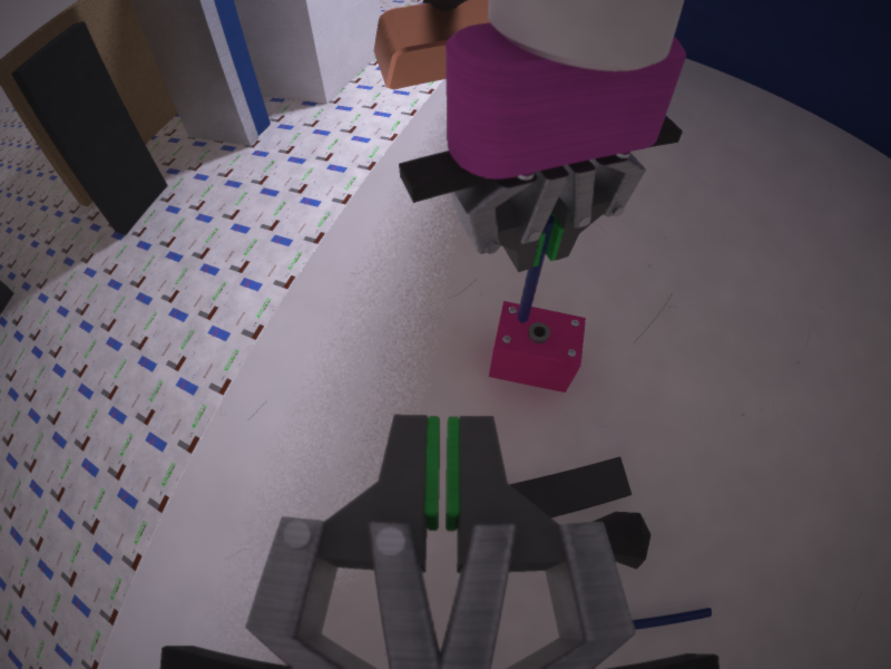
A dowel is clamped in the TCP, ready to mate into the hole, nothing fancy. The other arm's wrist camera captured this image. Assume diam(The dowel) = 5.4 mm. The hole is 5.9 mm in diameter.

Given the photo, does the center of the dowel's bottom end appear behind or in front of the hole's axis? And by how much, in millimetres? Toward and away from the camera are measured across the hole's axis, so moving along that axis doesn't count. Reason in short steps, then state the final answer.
Leading end at (521, 320), hole at (539, 331)
Gap along the axis ≈ 10.5 mm
Pushed straight in, it lands at (519, 331)
Its miss has a component of 6.5 px toward the viewer
Scale that way ≈ 1.75 px/mm
Offset = 6.5 / 1.75 = 3.7 mm
Final answer: In front, 3.7 mm
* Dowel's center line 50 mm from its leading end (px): (538, 253)
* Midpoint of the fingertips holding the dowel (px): (535, 249)
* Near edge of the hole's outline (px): (538, 336)
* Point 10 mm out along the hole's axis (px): (543, 320)
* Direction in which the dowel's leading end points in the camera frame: [0.01, 0.49, 0.87]
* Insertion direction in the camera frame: [0.01, 0.49, 0.87]
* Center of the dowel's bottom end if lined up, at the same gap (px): (543, 320)
